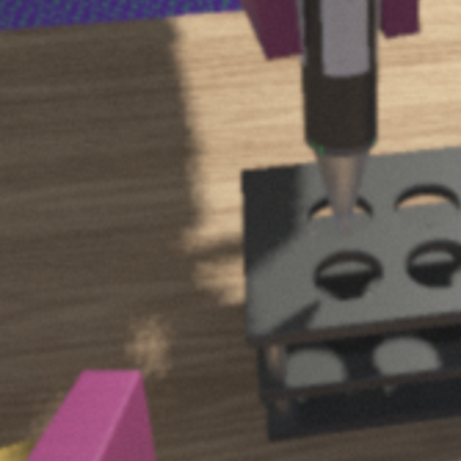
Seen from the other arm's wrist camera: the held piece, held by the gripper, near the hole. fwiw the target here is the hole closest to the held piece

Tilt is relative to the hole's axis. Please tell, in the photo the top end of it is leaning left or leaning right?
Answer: right
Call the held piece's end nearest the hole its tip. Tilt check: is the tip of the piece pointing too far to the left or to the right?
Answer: left
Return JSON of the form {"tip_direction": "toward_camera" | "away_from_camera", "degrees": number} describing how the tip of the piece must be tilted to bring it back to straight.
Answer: {"tip_direction": "away_from_camera", "degrees": 4.1}
